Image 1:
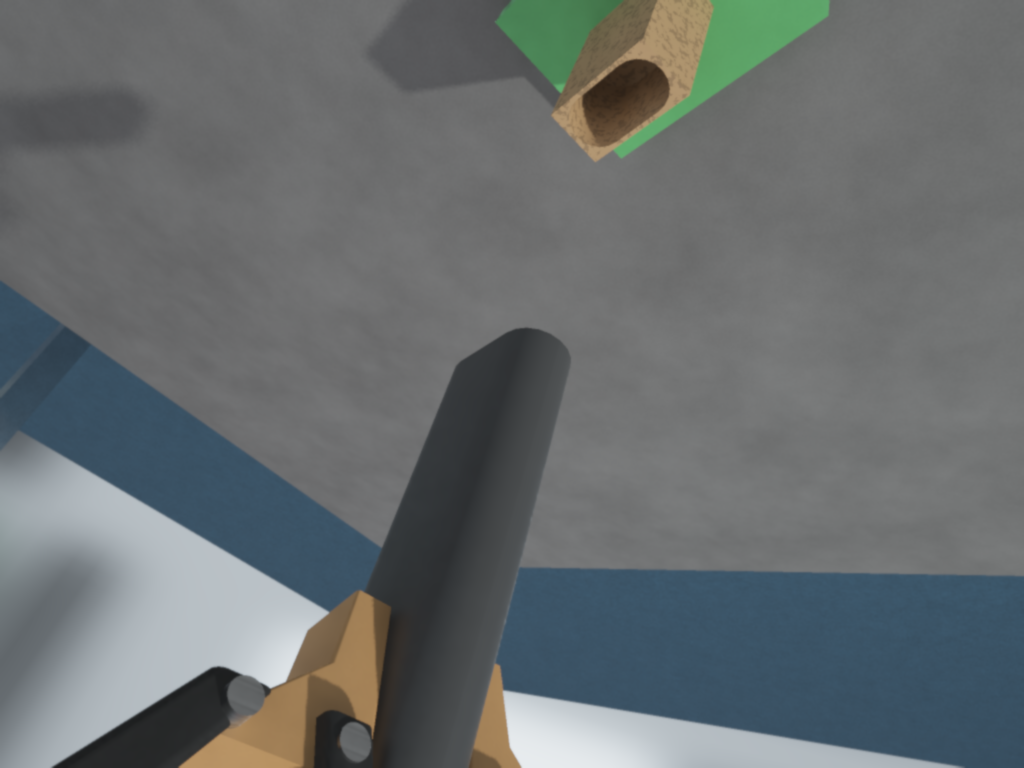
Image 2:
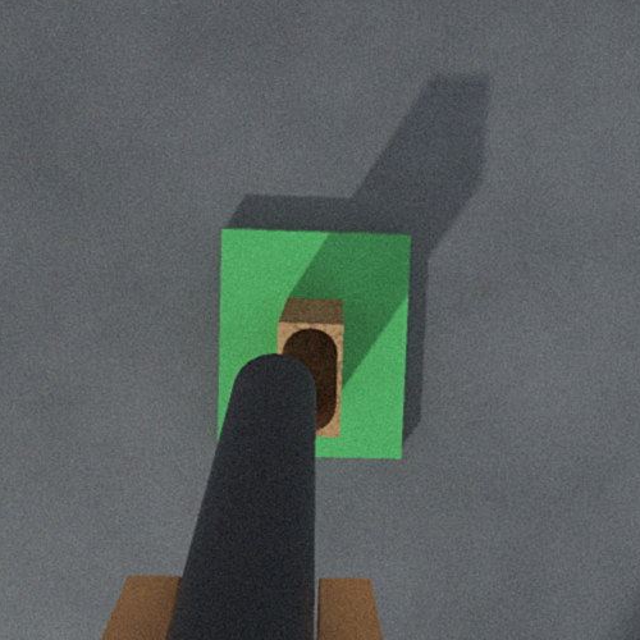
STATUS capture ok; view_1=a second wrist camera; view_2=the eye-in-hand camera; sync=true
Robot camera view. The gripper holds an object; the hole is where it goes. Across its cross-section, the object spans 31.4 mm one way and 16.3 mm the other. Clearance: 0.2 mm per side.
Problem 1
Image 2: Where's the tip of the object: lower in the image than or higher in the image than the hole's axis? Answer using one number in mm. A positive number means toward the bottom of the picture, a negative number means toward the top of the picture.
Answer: -12

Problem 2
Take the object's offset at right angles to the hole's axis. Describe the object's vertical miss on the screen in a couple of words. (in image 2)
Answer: Too far up

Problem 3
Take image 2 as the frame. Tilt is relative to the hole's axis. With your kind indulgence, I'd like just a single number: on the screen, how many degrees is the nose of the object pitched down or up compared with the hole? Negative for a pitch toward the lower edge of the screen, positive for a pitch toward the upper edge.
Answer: +6°

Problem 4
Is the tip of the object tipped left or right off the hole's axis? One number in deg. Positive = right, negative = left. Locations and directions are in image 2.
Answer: -1

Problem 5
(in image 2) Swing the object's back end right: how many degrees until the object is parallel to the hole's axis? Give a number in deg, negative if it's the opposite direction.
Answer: -1

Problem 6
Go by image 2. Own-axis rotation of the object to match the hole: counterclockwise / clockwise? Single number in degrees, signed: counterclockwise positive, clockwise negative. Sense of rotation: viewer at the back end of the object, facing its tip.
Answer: 0
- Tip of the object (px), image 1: (509, 369)
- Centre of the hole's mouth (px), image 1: (617, 105)
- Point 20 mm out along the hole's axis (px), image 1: (601, 148)
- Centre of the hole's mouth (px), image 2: (309, 380)
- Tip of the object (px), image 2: (273, 428)
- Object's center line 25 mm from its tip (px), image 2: (266, 488)
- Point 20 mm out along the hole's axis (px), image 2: (307, 398)
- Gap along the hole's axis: 87 mm
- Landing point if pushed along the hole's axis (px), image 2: (294, 341)
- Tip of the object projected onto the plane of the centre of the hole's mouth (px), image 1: (597, 140)

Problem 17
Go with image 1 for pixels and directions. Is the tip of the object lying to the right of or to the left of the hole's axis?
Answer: Left

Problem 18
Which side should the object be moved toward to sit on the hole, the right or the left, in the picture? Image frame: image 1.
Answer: right
